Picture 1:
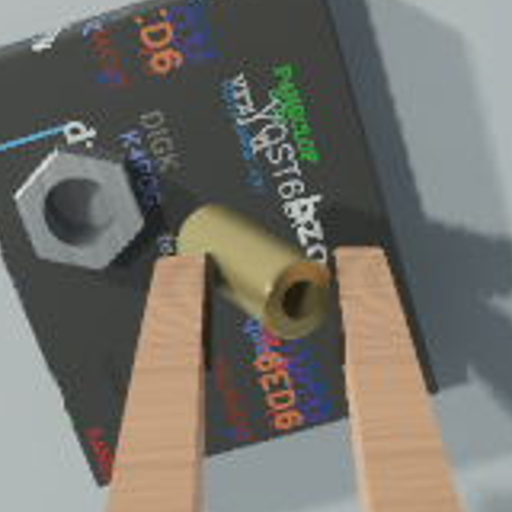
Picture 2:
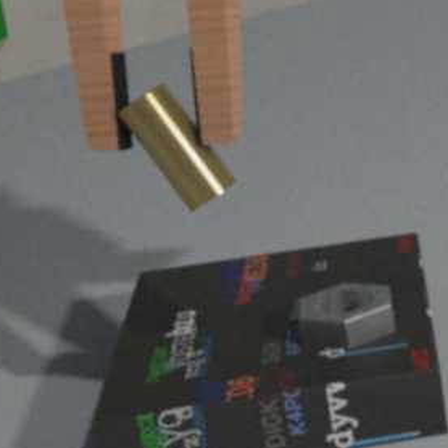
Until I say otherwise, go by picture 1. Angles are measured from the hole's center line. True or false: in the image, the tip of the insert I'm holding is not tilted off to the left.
False
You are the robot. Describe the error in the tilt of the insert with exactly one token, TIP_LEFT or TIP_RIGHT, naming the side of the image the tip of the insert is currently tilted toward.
TIP_LEFT
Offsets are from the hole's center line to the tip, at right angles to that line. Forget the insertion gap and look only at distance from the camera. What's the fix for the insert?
Move it away from the camera.
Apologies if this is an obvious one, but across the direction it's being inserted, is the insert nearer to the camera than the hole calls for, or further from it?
nearer
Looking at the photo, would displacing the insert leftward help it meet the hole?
Yes
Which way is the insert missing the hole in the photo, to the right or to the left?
It's missing it to the right.
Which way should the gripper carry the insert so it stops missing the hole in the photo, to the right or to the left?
It should carry it to the left.
